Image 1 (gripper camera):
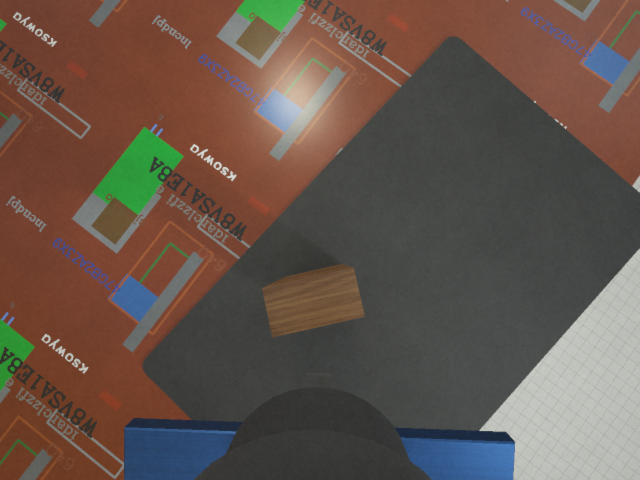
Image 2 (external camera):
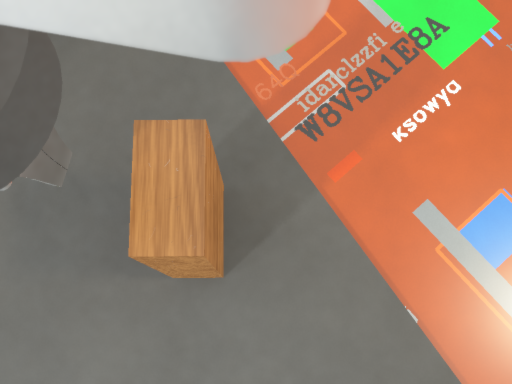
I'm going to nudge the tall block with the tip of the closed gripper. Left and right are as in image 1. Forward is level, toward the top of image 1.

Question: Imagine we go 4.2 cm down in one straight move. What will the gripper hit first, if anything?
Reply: Nothing
